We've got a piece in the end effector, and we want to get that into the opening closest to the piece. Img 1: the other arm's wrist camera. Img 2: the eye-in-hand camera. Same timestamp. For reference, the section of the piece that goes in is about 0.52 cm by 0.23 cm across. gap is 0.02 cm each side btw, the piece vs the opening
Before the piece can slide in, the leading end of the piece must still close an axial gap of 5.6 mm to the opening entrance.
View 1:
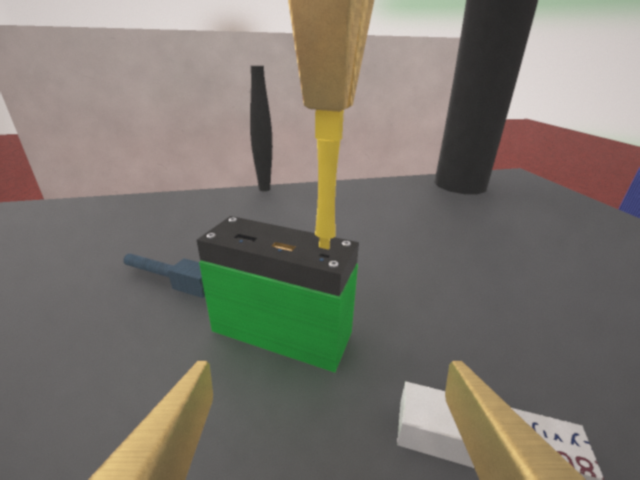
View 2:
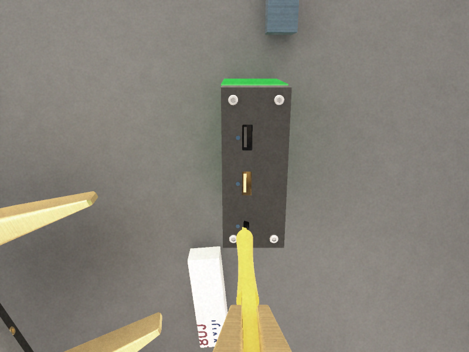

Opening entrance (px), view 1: (324, 255)
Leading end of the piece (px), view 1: (324, 247)
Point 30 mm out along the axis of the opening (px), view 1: (326, 200)
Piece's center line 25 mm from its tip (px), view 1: (326, 199)
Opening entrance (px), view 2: (246, 226)
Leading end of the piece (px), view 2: (244, 231)
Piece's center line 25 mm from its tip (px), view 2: (245, 259)
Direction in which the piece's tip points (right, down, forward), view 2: [0.00, -0.31, 0.95]
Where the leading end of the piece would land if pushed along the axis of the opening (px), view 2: (243, 226)
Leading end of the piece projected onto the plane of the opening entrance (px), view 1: (324, 256)

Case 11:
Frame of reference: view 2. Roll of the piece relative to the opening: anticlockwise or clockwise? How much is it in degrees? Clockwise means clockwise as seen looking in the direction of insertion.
1° clockwise

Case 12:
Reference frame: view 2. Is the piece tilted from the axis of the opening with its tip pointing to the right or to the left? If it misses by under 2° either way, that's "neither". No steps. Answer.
neither

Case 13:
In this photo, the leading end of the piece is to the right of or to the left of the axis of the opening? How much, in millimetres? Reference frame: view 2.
1.2 mm left

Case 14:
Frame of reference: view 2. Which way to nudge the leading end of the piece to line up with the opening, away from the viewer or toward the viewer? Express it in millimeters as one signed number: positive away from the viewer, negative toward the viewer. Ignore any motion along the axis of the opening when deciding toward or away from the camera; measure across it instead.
-0.2
